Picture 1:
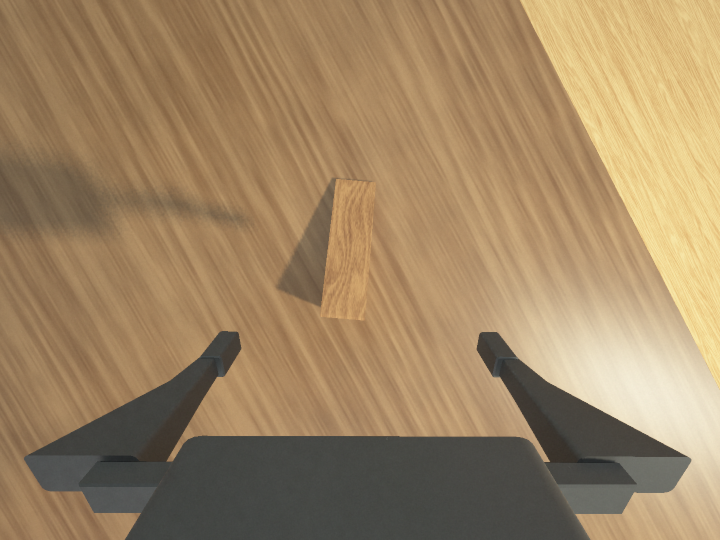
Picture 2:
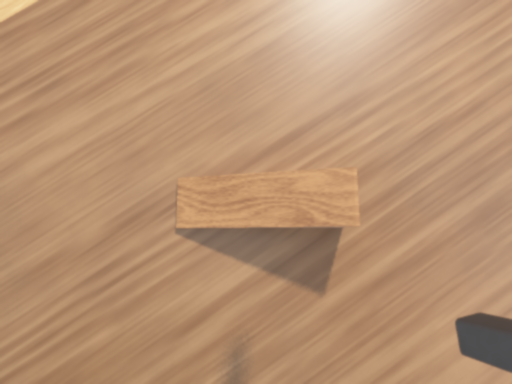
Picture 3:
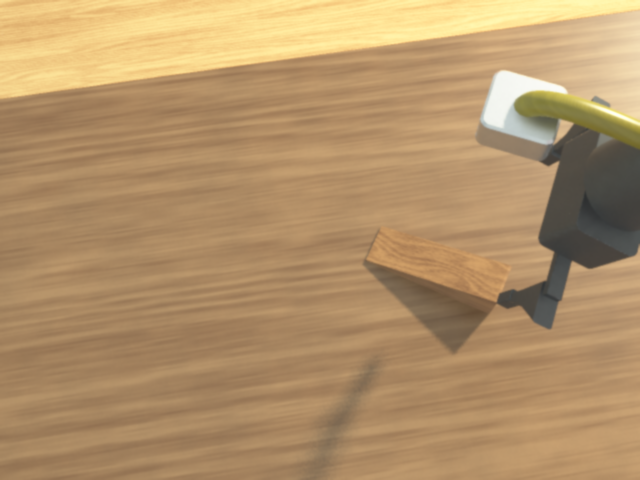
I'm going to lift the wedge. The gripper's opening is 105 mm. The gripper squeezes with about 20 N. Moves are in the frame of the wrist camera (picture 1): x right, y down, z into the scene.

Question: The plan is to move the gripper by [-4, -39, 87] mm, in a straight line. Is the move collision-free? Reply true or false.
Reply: true

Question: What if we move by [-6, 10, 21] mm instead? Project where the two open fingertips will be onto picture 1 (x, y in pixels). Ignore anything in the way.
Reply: [245, 348] and [448, 349]

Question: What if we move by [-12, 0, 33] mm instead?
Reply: [243, 325] and [431, 326]
